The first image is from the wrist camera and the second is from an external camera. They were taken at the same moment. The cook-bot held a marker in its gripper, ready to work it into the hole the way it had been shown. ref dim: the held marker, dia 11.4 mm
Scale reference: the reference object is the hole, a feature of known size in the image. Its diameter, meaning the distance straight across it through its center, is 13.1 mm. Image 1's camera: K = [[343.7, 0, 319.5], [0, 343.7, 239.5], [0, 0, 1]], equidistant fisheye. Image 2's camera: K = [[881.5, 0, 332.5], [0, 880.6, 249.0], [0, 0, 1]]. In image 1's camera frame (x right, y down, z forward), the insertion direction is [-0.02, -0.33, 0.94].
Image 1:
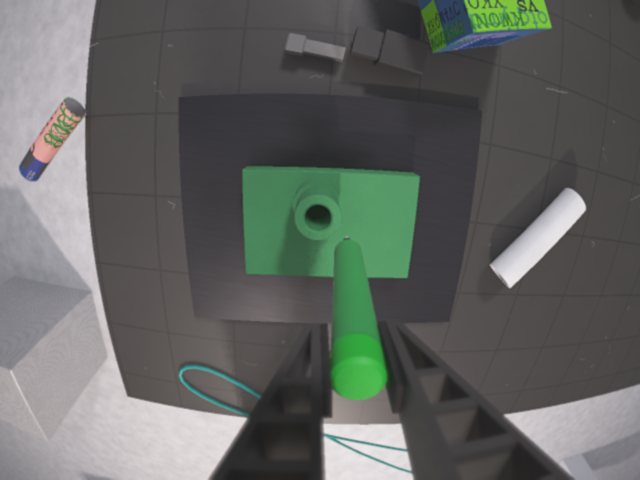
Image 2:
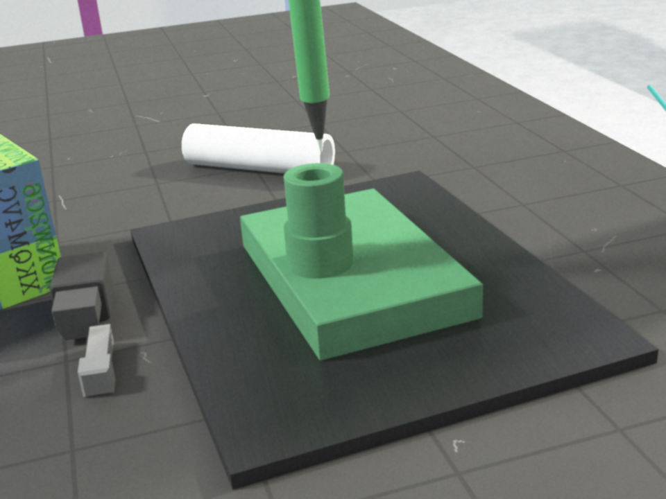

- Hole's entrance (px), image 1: (318, 218)
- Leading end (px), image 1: (346, 237)
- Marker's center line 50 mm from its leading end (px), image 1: (350, 277)
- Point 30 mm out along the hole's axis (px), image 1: (319, 239)
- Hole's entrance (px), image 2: (313, 173)
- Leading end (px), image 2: (320, 151)
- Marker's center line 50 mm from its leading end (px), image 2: (307, 27)
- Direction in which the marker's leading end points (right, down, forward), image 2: [0.09, 0.85, 0.52]
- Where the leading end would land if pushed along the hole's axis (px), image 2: (321, 158)
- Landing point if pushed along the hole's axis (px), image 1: (346, 235)

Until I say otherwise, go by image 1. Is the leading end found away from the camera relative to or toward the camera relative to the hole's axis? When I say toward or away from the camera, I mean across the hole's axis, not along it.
Away

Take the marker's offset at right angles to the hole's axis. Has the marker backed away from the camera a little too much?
Yes

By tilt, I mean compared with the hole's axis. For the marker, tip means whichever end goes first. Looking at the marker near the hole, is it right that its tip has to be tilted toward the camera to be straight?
Yes

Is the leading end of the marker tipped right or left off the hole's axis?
Right

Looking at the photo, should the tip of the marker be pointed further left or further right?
It should be pointed further left.

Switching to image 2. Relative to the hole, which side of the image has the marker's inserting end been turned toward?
Right

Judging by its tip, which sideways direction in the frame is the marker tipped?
Right
